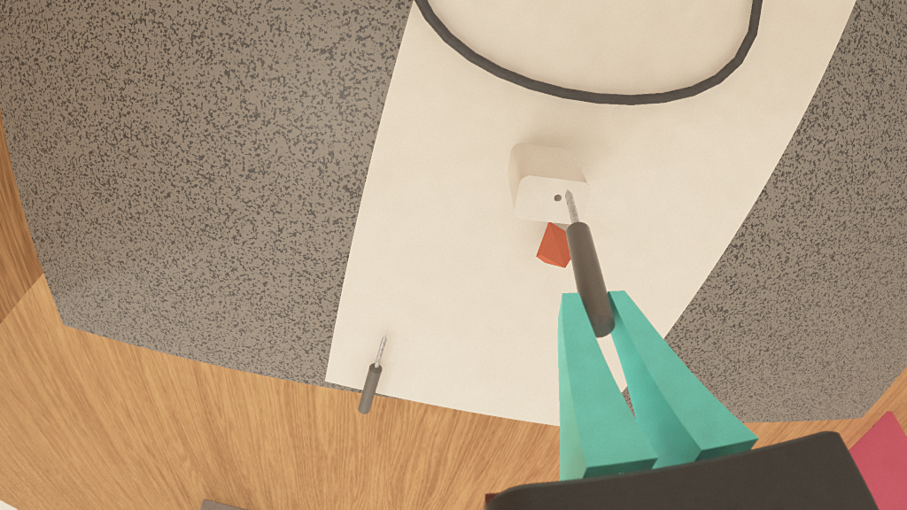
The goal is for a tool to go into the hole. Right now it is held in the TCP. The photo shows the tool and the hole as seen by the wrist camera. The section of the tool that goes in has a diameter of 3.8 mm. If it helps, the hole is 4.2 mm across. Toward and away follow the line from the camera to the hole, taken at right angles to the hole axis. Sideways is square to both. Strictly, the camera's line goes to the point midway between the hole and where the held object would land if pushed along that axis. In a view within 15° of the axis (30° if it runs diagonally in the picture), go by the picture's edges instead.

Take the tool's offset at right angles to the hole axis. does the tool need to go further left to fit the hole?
yes

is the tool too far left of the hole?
no

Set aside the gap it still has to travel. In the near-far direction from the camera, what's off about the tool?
It's too near the camera.

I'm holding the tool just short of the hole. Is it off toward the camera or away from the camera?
It's off toward the camera.

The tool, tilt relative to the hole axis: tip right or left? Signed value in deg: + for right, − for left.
4

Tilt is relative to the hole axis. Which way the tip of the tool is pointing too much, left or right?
It points too much to the right.
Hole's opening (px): (557, 198)
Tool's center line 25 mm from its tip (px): (573, 214)
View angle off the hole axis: 30 degrees
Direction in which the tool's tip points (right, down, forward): [0.08, -0.58, 0.81]
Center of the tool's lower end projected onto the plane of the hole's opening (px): (565, 185)
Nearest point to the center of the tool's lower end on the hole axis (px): (559, 202)
